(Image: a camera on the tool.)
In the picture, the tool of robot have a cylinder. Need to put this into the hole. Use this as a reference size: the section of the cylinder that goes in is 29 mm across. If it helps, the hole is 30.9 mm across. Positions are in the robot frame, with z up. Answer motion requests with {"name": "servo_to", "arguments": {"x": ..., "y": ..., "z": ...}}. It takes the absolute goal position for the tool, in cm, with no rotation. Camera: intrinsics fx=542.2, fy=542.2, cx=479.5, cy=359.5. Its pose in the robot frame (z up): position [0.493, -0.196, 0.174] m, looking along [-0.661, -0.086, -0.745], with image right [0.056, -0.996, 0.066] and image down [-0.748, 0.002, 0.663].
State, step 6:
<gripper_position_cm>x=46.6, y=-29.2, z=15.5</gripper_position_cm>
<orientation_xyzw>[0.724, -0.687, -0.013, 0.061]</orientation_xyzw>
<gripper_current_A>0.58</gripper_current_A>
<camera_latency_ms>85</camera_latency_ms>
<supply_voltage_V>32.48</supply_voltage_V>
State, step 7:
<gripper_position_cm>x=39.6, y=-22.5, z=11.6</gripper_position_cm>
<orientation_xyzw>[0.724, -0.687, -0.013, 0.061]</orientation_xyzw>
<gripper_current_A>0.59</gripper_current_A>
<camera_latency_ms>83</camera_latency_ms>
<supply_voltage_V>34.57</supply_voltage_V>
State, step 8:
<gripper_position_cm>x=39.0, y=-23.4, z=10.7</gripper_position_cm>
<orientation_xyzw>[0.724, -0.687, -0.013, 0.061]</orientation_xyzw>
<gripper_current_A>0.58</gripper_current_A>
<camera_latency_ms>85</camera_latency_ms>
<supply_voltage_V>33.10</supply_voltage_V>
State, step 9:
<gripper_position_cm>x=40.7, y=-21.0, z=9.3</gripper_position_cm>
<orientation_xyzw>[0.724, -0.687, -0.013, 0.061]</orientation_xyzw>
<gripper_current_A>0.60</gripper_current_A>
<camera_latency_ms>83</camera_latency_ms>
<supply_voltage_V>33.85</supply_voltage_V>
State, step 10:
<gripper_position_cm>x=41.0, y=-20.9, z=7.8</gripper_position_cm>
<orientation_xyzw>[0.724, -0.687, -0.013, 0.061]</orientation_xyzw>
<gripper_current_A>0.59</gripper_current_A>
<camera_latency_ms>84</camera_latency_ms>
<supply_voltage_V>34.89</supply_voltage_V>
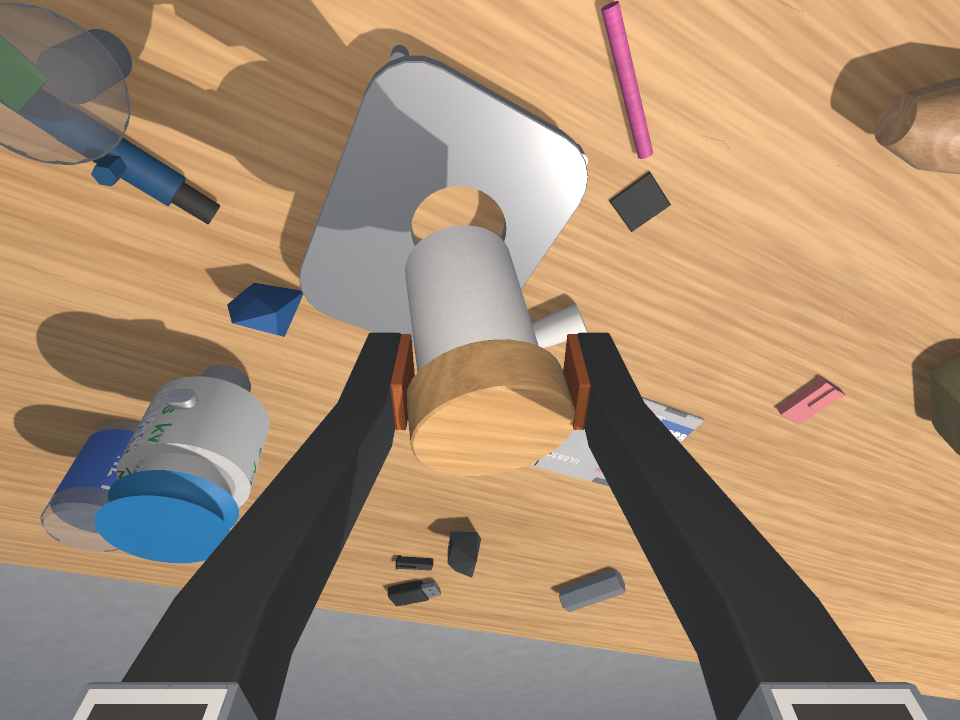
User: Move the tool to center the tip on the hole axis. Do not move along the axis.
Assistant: {"name": "servo_to", "arguments": {"x": 40.4, "y": -21.1, "z": 7.8}}
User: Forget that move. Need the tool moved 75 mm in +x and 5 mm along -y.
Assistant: {"name": "servo_to", "arguments": {"x": 48.5, "y": -21.4, "z": 7.8}}
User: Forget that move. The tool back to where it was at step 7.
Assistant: {"name": "servo_to", "arguments": {"x": 39.6, "y": -22.5, "z": 11.6}}
